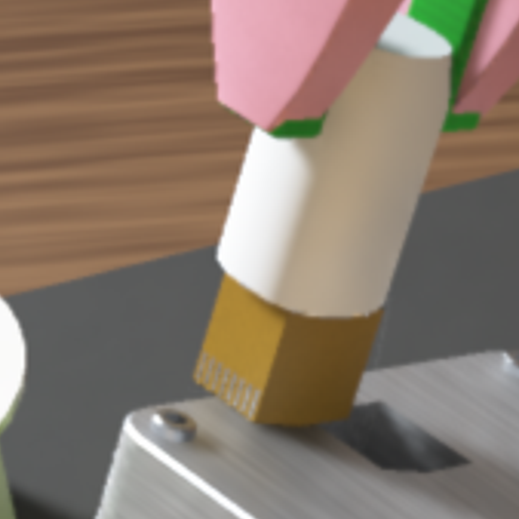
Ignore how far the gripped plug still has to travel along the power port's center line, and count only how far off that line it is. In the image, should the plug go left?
No
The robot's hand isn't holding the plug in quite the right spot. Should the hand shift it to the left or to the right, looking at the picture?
It should shift it to the right.
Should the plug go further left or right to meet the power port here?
right
